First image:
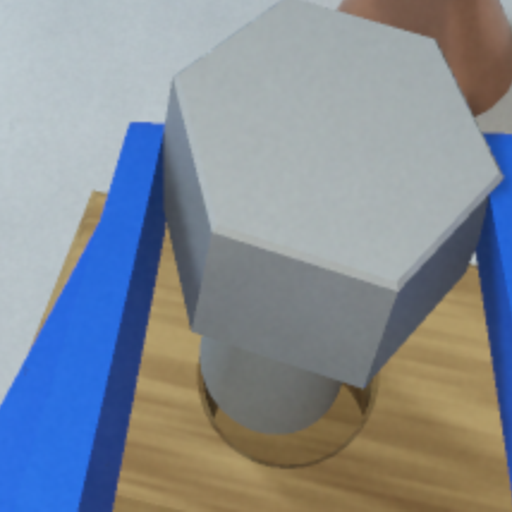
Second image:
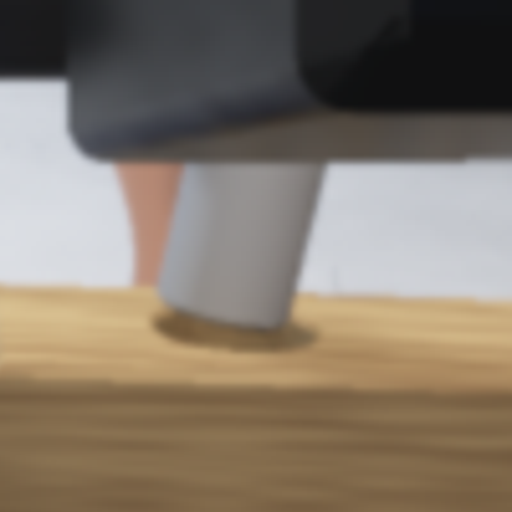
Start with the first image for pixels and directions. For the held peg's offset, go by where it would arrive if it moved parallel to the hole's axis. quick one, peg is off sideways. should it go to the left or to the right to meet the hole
to the right
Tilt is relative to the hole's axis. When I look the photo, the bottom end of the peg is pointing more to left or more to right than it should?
left
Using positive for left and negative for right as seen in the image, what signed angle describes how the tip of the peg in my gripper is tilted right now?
9.4°
